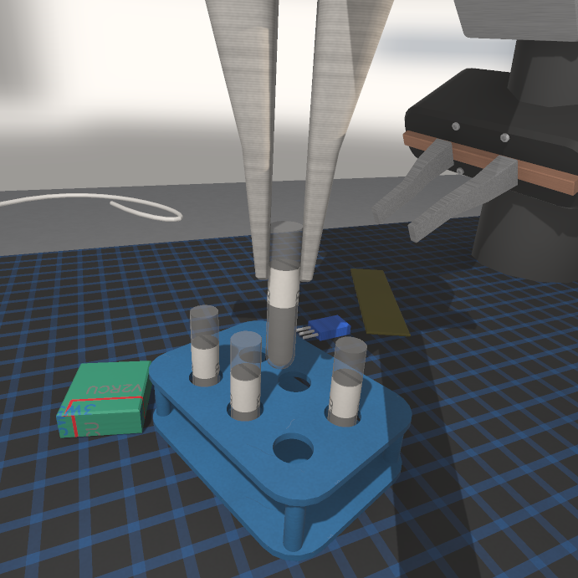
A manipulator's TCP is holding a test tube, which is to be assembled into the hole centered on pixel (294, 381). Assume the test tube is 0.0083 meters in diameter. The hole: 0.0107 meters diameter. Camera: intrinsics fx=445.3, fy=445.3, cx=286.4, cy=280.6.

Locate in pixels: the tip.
[279, 366]
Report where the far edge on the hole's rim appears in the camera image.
[294, 371]
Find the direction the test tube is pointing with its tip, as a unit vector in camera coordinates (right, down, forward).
[-0.05, 0.91, 0.40]
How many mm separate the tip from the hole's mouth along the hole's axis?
11 mm
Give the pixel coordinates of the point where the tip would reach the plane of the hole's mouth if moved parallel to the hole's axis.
[277, 397]
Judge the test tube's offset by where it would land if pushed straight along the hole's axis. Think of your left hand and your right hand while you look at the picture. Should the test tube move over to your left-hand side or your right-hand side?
It should move over to the right-hand side.
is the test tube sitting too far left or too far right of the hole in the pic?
too far left
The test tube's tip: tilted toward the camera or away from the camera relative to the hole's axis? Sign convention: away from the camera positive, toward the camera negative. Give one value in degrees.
0
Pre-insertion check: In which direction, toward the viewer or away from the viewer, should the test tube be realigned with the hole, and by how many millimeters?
Away from the viewer, 9 mm
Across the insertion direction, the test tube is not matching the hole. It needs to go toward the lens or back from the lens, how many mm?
Back from the lens, 9 mm.
